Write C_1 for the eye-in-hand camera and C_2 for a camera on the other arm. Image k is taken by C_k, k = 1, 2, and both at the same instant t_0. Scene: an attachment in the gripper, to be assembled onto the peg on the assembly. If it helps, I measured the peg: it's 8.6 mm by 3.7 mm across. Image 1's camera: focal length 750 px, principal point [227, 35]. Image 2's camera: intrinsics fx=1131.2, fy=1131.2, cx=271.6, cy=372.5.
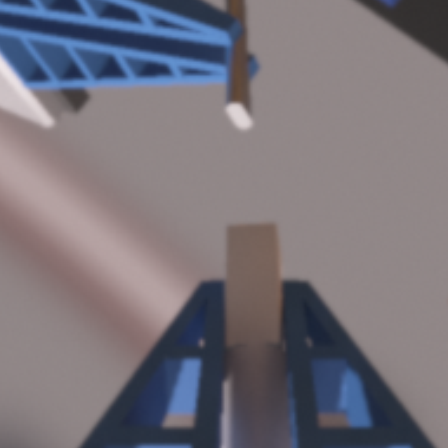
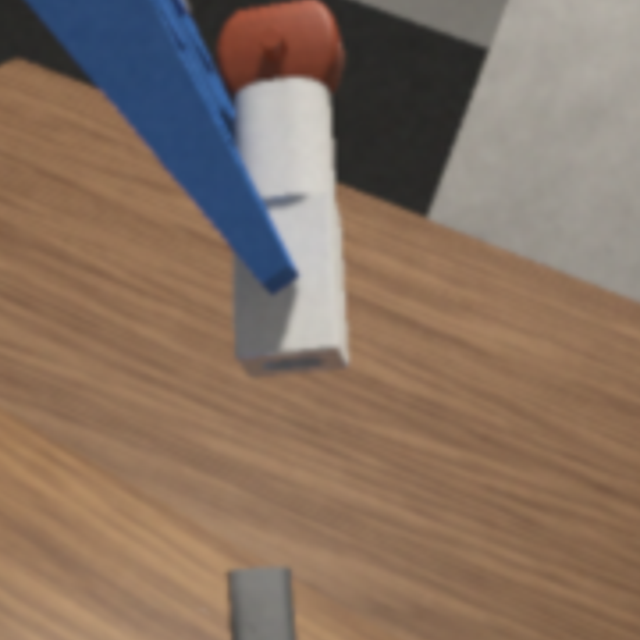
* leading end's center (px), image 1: [255, 243]
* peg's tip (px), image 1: [239, 116]
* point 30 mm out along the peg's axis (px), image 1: [243, 227]
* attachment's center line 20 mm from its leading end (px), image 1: [256, 341]
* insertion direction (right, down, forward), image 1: [-0.01, -0.64, 0.77]
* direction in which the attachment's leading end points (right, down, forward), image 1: [0.02, -0.68, 0.73]
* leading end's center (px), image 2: [292, 363]
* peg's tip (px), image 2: [258, 570]
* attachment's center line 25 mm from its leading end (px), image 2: [286, 206]
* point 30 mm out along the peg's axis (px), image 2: [243, 362]
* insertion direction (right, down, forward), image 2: [0.08, 0.93, -0.36]
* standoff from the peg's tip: 29 mm
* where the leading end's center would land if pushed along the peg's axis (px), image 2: [310, 566]
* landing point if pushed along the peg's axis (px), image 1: [249, 135]

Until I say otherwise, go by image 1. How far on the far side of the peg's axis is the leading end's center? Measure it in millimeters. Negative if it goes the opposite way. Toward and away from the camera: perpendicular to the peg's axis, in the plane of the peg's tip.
7

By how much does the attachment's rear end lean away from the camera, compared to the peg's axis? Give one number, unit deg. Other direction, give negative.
3

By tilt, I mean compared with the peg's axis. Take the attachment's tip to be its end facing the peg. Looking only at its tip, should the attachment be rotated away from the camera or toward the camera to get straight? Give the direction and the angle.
Away from the camera, 3°

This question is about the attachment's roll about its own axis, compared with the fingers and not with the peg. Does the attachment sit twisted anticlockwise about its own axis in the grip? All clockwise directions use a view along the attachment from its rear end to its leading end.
yes

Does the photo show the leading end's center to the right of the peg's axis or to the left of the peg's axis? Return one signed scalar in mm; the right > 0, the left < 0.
2

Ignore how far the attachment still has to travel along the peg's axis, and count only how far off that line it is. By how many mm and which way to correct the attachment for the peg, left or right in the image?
2 mm left

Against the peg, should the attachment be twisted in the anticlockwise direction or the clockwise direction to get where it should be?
anticlockwise
